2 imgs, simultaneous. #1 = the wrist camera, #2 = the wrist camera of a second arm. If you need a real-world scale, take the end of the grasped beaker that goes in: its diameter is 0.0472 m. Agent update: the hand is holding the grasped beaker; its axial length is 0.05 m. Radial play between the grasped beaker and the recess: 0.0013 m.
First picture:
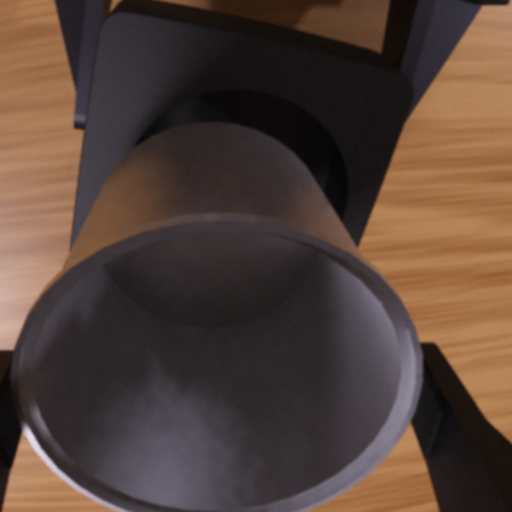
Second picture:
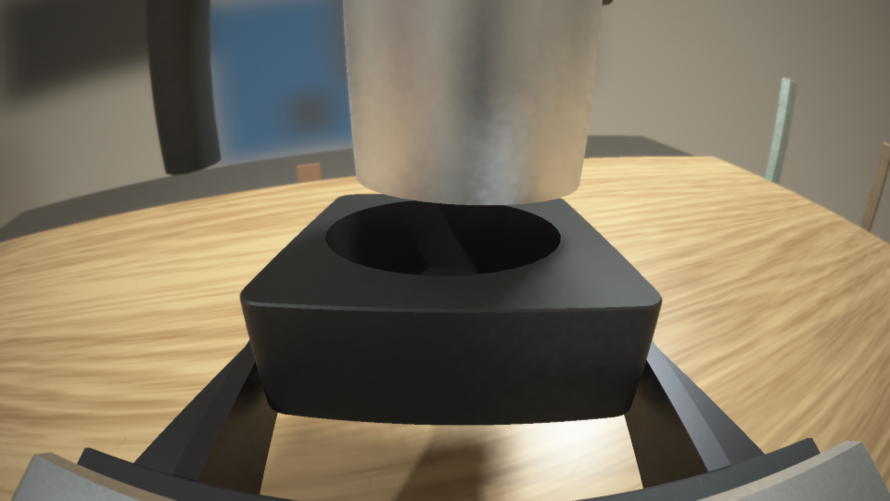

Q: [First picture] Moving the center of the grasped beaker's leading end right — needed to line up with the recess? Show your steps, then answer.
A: Leading end at (210, 234), recess at (235, 199)
Gap along the axis ≈ 11.4 mm
Pushed straight in, it lands at (209, 208)
Its miss has a component of 27.3 px left
Scale that way ≈ 4.61 px/mm
Offset = 27.3 / 4.61 = 5.9 mm
So: Yes
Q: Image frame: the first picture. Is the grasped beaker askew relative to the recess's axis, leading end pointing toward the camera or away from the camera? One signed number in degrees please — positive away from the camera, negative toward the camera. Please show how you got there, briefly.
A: Leading end at (210, 234)
50 mm back along its center line: (218, 409)
If it were straight, that would be at (218, 421)
The difference has a component of 12.4 px toward the camera
At about 5.01 px/mm, that's 12.4 / 5.01 = 2.5 mm
Its back end leans asin(2.5 / 50) = 3° that way, so its leading end points away from the camera
So: 3
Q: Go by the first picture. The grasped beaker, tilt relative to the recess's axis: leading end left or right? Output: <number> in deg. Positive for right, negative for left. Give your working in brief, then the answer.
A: Leading end at (210, 234)
50 mm back along its center line: (218, 409)
If it were straight, that would be at (218, 421)
The difference has a component of 1.8 px right
At about 7.47 px/mm, that's 1.8 / 7.47 = 0.2 mm
Its back end leans asin(0.2 / 50) = 0° that way
So: 0
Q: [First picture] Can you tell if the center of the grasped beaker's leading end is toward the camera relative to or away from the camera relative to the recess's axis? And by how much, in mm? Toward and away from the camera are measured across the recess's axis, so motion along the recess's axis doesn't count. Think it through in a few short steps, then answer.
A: The first picture: leading end at (210, 234), recess at (235, 199)
The second picture: leading end at (468, 172), recess at (443, 227)
Let g be the gap along the axis, d the offset away from the first picture's camera, and s the offset to the right in the first picture
s ≈ -5.9 mm
In the first picture it looks 6.3 mm out along the axis: 0.46 g + 0.89 d + 0.04 s = 6.3
In the second picture it looks 11.8 mm out along the axis: 0.95 g + 0.29 d - 0.09 s = 11.8
Solving: g = 11.4 mm, d = 1.4 mm
So: 1.4 mm away
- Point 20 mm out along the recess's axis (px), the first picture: (241, 248)
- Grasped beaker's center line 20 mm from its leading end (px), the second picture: (470, 77)
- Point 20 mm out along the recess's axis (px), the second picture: (443, 132)
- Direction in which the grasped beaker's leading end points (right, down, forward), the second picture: [-0.01, 0.91, 0.40]
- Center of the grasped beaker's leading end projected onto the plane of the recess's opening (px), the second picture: (467, 223)
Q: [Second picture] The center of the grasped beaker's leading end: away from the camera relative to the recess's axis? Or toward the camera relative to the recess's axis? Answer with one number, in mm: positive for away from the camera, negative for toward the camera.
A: 3.3
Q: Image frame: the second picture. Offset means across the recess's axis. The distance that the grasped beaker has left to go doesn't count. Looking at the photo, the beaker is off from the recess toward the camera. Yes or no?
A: No
